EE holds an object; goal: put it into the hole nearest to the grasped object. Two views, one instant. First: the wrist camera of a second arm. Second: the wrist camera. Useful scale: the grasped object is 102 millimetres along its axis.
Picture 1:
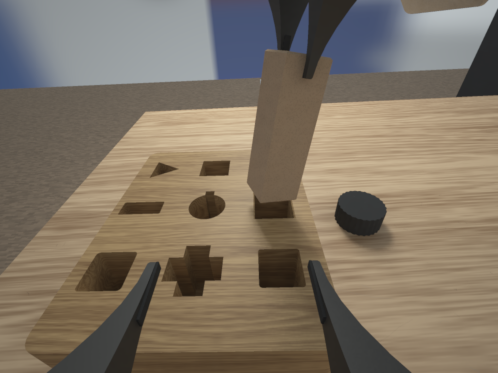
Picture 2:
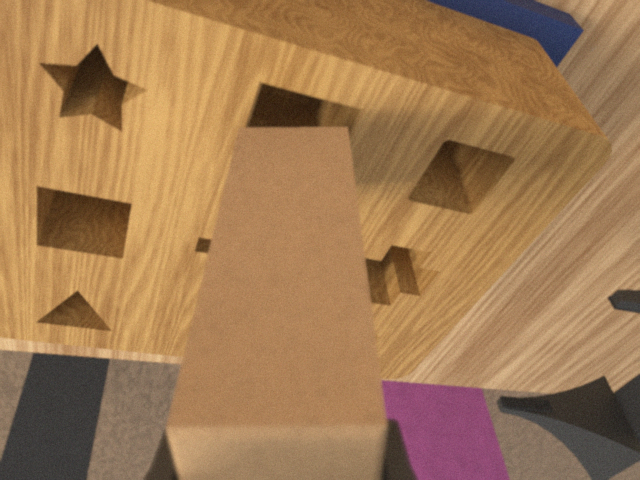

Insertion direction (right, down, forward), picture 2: [-0.09, -0.74, 0.67]

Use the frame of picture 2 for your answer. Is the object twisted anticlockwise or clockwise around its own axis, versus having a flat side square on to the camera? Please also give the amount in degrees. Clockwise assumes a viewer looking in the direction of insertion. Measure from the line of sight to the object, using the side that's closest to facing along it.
Anticlockwise, 3 degrees
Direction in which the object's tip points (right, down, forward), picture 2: [-0.02, -0.59, 0.81]
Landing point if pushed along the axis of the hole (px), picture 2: [292, 145]
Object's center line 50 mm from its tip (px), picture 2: [290, 278]

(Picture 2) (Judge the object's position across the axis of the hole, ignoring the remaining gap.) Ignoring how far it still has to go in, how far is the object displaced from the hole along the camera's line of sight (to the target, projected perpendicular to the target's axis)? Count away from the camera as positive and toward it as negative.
+2.1 mm

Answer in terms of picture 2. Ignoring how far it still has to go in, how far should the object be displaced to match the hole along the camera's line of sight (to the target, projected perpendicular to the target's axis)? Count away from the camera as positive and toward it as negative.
-2.1 mm
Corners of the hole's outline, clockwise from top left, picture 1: [254, 193], [289, 192], [294, 217], [254, 218]

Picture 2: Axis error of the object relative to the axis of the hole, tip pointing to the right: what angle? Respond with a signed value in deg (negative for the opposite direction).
4

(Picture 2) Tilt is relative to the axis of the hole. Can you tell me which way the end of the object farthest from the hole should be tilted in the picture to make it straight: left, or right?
Right
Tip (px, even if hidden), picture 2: [294, 173]
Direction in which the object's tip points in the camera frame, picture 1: [-0.13, 0.87, 0.48]
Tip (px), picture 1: [270, 191]

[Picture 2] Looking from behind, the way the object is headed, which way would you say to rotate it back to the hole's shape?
Clockwise.
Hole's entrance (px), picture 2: [296, 139]
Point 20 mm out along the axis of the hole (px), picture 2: [300, 181]
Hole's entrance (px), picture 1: [273, 204]

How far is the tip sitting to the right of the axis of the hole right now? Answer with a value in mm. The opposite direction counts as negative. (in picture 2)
-1.6

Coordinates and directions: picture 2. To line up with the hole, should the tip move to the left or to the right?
Right
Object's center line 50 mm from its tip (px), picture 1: [281, 133]

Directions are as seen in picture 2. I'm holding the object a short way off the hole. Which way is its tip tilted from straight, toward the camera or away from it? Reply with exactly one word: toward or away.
away

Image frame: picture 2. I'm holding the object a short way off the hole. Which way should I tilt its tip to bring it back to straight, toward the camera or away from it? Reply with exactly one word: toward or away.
toward
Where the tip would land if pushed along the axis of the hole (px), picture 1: [270, 204]
